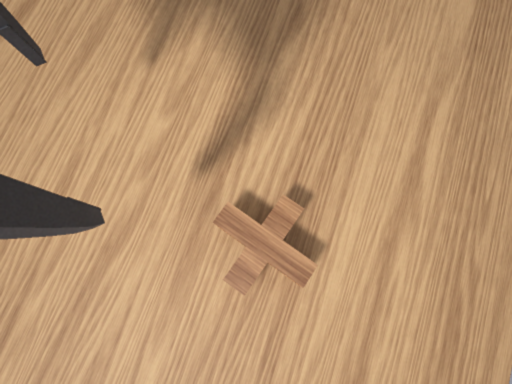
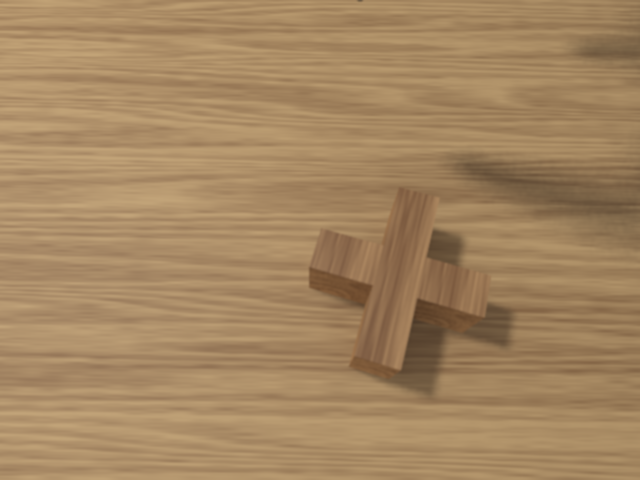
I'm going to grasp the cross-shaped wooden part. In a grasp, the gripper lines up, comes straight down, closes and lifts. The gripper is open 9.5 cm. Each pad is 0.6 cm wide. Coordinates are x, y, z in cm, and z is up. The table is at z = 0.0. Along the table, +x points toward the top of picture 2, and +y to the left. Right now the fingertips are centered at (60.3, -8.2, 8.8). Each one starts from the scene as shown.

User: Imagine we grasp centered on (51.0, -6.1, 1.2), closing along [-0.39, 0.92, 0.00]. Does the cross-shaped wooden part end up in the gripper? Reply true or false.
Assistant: false

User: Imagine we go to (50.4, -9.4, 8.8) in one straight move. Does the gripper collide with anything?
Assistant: No.

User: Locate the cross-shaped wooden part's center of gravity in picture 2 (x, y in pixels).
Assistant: (394, 282)

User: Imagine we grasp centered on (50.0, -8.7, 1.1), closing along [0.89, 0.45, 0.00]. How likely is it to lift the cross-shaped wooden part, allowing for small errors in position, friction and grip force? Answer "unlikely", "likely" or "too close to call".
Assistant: unlikely

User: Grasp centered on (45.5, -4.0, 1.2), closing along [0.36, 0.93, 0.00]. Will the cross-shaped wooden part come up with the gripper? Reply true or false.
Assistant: true

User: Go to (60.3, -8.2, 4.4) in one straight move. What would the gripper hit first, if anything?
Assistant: Nothing

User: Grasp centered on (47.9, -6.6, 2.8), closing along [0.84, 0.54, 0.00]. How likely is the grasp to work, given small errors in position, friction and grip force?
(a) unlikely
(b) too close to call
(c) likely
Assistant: b

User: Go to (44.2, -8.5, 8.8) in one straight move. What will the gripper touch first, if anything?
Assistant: Nothing

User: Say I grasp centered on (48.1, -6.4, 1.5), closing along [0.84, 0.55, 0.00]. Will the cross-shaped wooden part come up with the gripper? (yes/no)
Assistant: yes

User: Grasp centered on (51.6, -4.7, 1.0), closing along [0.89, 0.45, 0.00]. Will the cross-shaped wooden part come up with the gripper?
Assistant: No

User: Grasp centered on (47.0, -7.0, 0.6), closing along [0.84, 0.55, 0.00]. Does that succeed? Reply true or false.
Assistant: true

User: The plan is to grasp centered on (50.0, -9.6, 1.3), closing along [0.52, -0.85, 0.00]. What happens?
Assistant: A finger hits the cross-shaped wooden part on the way in.

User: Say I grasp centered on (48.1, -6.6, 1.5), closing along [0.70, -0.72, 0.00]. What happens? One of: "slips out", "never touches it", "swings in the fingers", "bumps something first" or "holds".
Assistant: holds

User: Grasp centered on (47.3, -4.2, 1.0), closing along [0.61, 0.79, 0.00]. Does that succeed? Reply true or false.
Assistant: true

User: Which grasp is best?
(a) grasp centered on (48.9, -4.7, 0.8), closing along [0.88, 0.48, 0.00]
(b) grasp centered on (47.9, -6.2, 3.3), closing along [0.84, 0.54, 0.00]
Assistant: (a)
